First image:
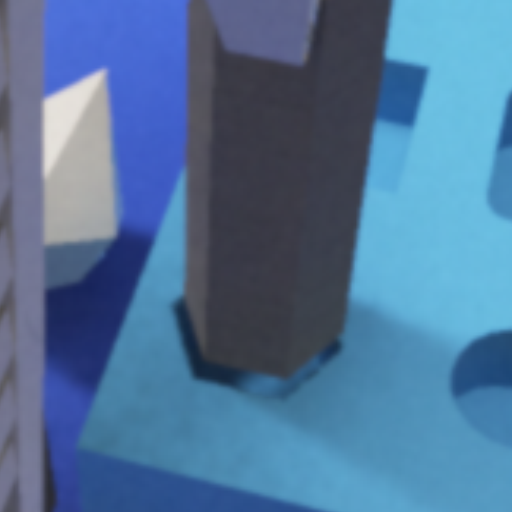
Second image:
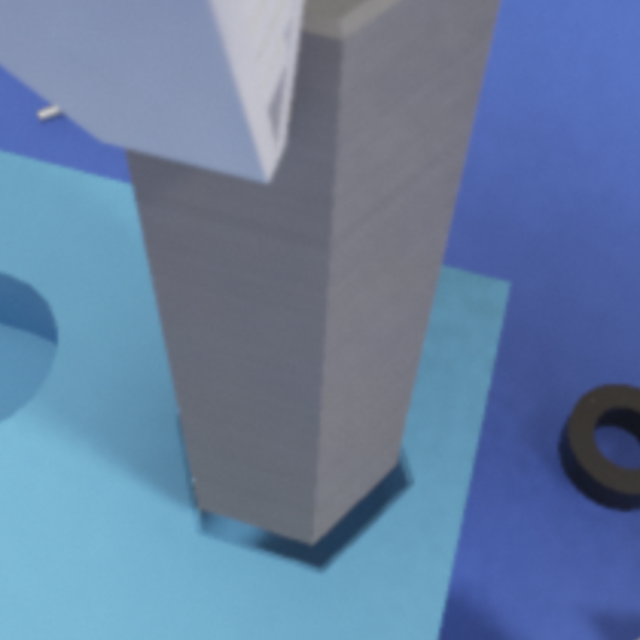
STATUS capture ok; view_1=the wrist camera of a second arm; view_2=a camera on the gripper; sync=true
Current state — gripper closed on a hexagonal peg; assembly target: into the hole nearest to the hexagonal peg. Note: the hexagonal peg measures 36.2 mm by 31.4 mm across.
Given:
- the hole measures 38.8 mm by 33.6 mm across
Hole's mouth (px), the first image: (257, 325)
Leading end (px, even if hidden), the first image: (263, 315)
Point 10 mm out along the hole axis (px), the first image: (259, 299)
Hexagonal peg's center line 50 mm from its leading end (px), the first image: (274, 166)
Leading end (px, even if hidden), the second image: (285, 433)
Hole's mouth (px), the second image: (292, 446)
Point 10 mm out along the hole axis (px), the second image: (292, 422)
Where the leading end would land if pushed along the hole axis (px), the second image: (285, 443)
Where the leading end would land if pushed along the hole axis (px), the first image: (262, 327)
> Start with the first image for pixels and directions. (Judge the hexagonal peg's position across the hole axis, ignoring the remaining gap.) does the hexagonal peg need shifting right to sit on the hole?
no
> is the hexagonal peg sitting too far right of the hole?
yes
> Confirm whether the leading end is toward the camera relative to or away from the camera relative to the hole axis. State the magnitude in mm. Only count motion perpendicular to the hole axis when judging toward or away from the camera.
Toward, 0.3 mm
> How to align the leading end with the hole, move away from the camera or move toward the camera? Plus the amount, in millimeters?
Away, 0.3 mm
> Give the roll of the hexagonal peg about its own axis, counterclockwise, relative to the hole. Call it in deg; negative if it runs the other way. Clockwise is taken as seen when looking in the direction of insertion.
0
